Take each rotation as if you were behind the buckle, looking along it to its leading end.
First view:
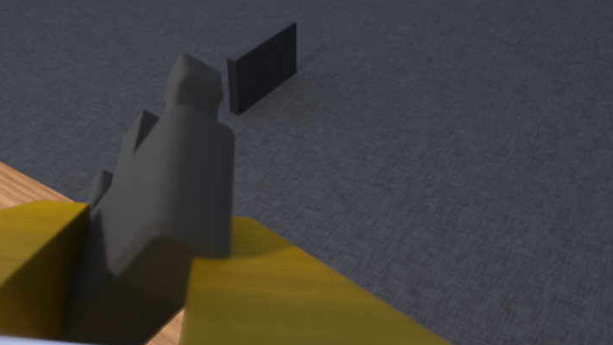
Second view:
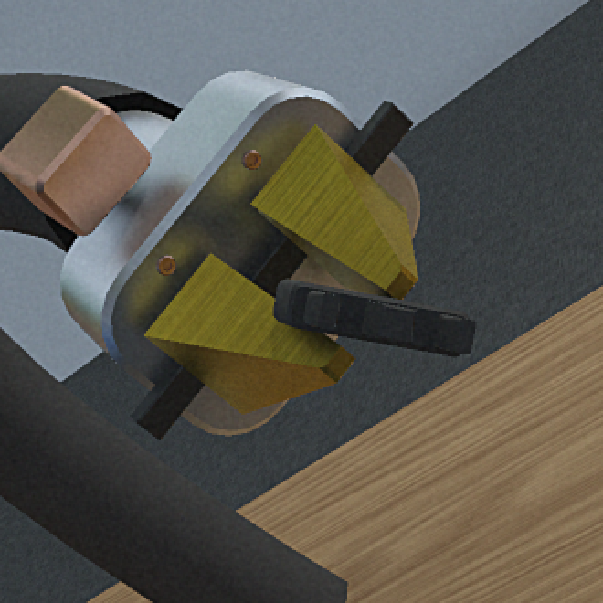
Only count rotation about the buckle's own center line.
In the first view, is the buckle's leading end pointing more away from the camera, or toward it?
Away
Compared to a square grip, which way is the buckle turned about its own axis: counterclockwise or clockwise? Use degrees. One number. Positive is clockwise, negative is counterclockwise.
28.6
